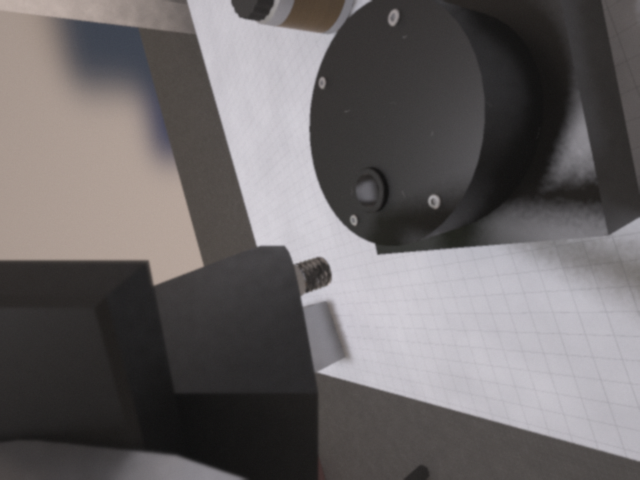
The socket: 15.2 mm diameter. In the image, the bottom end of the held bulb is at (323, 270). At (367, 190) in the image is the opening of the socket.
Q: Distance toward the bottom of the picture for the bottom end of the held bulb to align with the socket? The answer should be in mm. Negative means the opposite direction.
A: -29.9
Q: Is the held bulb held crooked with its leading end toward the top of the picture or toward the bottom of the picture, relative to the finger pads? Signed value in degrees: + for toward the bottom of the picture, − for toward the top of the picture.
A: -2.0
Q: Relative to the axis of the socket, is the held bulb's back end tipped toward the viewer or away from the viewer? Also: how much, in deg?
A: away, 1.9°
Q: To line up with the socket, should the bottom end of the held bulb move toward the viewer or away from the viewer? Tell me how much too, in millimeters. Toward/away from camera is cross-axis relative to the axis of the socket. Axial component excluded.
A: toward, 14.0 mm
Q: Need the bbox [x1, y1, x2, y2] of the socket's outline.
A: [355, 173, 379, 207]
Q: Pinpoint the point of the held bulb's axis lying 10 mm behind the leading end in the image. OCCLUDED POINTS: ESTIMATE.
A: (304, 277)
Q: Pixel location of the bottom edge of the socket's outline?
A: (371, 207)
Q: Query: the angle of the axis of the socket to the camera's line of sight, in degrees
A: 47.8°
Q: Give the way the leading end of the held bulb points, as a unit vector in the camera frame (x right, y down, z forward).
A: [0.83, -0.22, 0.51]
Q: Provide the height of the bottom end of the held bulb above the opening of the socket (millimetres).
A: 23.7 mm
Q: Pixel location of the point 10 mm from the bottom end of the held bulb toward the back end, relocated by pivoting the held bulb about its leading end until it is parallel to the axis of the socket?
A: (305, 276)
